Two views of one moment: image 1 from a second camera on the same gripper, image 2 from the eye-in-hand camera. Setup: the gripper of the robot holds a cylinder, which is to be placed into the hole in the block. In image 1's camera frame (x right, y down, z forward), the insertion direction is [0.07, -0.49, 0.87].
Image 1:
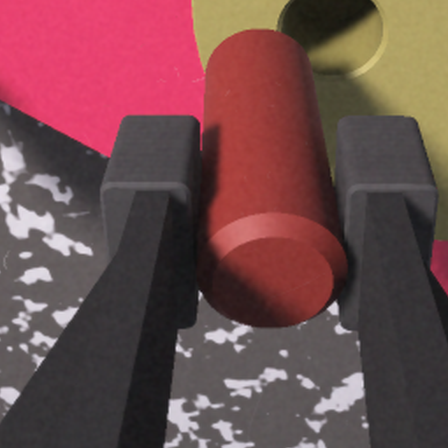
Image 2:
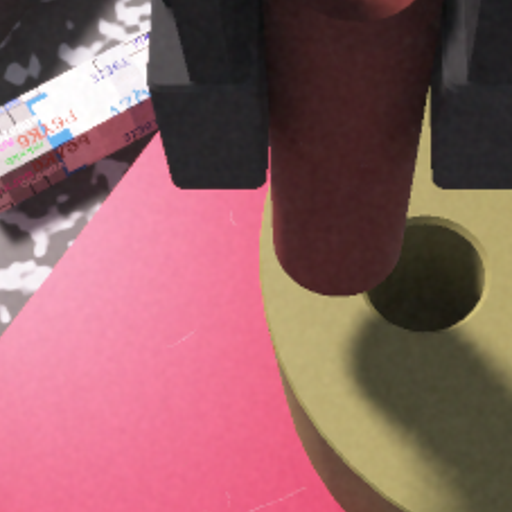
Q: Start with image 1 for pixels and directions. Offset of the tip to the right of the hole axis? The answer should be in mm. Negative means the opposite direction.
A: -13
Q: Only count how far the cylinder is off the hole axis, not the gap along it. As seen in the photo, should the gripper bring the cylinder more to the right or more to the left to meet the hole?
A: It should bring it more to the right.
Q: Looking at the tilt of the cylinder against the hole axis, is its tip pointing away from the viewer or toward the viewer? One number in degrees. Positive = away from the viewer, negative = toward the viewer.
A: 0.2
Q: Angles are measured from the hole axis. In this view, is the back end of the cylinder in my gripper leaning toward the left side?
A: No
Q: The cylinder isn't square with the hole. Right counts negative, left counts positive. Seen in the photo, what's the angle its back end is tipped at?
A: -5.0°
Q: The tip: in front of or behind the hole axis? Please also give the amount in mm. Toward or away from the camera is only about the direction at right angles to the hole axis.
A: behind, 2 mm
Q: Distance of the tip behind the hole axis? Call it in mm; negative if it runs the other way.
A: 2
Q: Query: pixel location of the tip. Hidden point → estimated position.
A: (258, 71)
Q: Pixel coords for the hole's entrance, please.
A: (332, 33)
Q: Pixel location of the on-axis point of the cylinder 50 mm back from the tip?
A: (271, 259)
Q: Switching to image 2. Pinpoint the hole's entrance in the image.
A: (424, 274)
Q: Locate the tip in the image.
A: (337, 245)
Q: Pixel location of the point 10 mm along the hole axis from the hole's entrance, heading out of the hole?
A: (426, 240)
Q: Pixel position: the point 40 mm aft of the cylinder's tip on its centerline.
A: (349, 59)
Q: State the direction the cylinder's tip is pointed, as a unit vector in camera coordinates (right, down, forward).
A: [-0.04, 0.29, 0.96]
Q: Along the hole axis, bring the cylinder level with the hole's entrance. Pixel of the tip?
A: (341, 286)
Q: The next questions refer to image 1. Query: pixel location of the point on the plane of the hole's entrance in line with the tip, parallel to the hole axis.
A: (261, 40)
